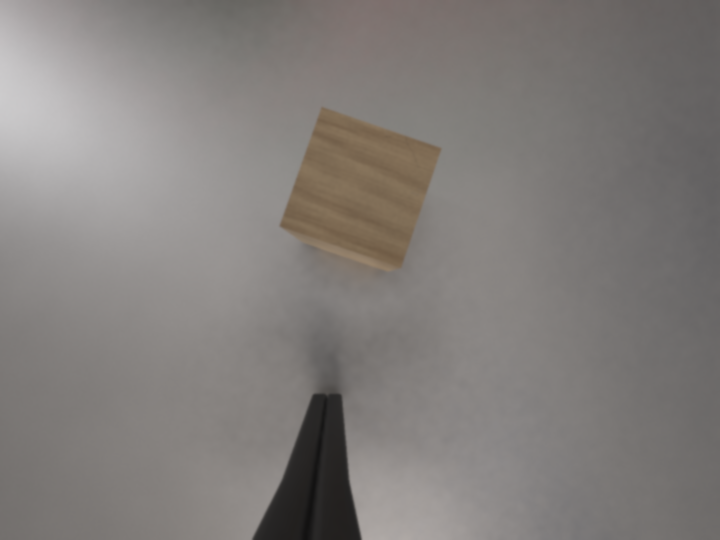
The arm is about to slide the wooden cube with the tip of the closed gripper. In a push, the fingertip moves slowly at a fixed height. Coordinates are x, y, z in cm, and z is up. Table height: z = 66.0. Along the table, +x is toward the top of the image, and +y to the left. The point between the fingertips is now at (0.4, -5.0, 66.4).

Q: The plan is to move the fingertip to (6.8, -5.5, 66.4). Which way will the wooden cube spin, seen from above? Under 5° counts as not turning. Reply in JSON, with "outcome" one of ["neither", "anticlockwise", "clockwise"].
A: {"outcome": "clockwise"}
